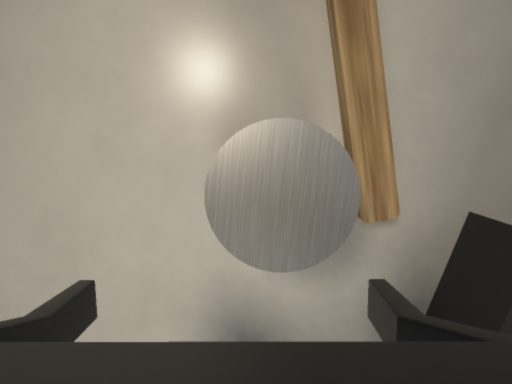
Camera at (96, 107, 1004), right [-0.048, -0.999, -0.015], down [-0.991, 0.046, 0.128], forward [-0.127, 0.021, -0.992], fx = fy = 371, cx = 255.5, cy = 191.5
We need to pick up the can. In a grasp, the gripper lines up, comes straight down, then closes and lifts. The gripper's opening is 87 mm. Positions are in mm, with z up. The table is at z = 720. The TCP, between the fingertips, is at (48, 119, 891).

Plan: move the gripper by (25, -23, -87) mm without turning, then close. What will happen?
It's held firmly, and lifts cleanly.

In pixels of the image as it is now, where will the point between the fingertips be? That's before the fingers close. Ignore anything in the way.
(283, 186)

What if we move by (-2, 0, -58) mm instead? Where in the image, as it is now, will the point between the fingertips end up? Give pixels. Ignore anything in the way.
(241, 251)

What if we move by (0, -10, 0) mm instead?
(261, 297)

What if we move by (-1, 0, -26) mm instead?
(236, 273)
